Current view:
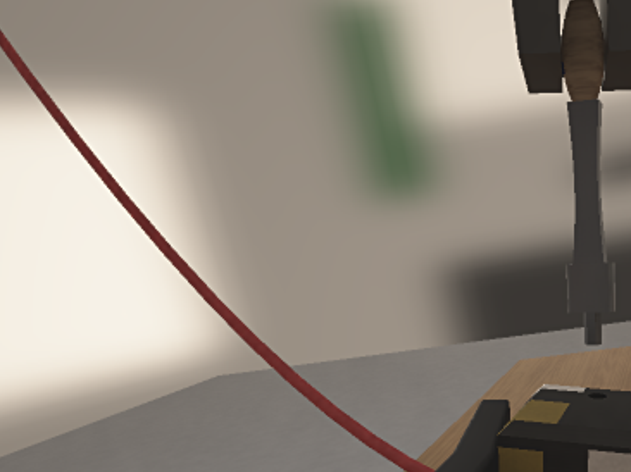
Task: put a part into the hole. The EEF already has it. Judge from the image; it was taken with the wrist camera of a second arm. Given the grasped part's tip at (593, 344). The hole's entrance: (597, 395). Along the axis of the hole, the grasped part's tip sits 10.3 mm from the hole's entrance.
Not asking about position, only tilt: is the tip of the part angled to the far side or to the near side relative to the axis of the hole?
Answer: near side

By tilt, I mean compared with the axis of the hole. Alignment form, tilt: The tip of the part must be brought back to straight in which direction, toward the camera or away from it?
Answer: The tip must be brought back 4° away from the camera.

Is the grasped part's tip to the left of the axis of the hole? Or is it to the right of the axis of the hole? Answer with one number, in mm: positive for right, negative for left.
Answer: -1.3

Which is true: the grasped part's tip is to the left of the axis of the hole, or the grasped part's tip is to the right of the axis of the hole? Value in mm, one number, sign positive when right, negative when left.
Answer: -1.3

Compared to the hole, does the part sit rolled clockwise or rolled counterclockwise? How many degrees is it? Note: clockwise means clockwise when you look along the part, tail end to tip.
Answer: Can't tell exactly from this view: somewhere between 15 deg clockwise and 30 deg counterclockwise. A closer look or another angle would help.

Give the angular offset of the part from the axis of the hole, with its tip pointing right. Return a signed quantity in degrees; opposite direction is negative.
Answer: 4

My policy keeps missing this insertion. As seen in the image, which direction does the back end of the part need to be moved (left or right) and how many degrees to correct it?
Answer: Right, 4 degrees

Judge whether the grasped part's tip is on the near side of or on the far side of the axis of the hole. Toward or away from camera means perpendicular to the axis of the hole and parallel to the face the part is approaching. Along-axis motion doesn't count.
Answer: far side
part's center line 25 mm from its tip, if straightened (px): (597, 220)
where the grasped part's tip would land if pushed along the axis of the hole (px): (591, 392)
